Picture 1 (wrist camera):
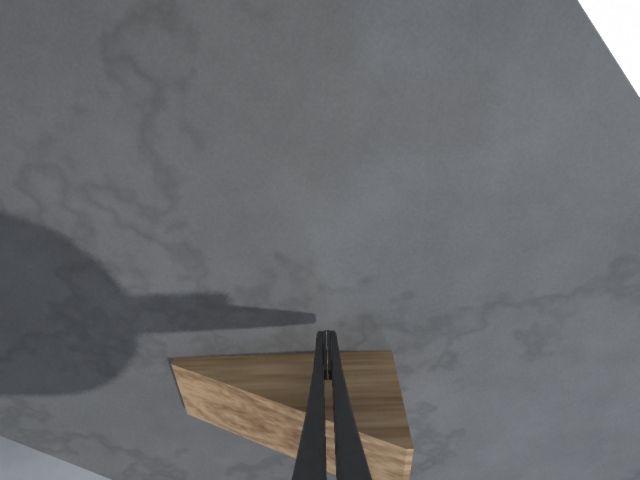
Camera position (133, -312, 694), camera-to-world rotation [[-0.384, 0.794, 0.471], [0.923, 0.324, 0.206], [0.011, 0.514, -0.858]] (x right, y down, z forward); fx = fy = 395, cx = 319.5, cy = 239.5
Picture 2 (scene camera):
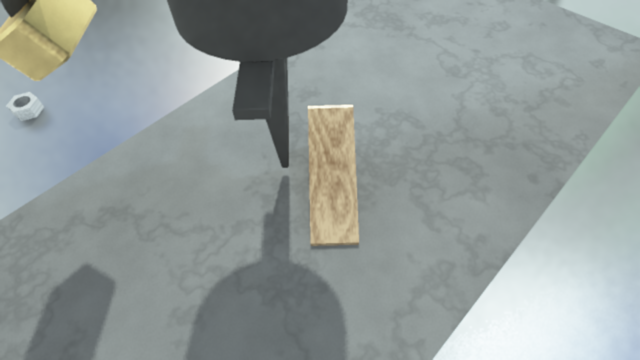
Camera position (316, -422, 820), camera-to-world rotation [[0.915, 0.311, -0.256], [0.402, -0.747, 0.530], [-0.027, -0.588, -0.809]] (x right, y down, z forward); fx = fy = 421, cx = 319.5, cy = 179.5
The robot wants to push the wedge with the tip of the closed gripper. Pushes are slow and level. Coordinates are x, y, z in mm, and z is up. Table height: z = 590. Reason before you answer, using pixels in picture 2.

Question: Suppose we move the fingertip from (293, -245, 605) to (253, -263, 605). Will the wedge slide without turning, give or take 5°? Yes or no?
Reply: Center of mass: (332, 164)
Path: (405, 160) to (339, 162)
The line of the push goes through the center of mass.
That leaves almost no lever to turn it.
Answer: Yes
